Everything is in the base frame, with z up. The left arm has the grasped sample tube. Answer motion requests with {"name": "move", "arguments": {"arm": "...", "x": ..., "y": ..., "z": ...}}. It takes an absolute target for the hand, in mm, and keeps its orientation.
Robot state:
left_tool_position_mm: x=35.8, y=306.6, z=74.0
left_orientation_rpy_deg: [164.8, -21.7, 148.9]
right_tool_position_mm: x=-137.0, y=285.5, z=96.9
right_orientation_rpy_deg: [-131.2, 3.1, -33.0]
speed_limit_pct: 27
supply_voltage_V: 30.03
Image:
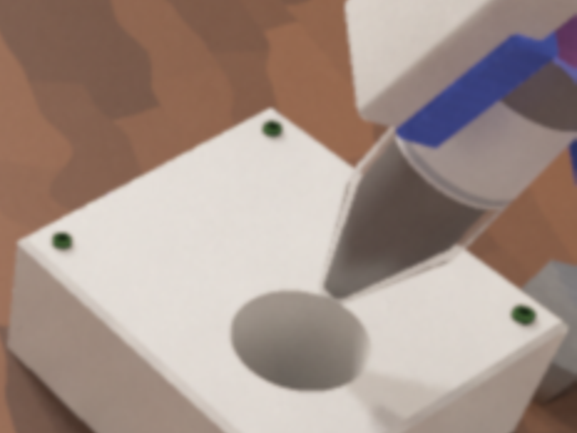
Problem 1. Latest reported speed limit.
27%
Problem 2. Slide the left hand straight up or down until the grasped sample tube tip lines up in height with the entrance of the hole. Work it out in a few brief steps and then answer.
Now at x=35.8, y=306.6, z=74.0
Move by x=0.0, y=0.0, z=-11.1
x: 35.8 + 0.0 = 35.8
y: 306.6 + 0.0 = 306.6
z: 74.0 - 11.1 = 62.9
=> {"name": "move", "arguments": {"arm": "left", "x": 35.8, "y": 306.6, "z": 62.9}}
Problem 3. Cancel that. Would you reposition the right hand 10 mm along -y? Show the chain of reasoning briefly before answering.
Now at x=-137.0, y=285.5, z=96.9
Move by x=0.0, y=-10.0, z=0.0
x: -137.0 + 0.0 = -137.0
y: 285.5 - 10.0 = 275.5
z: 96.9 + 0.0 = 96.9
=> {"name": "move", "arguments": {"arm": "right", "x": -137.0, "y": 275.5, "z": 96.9}}
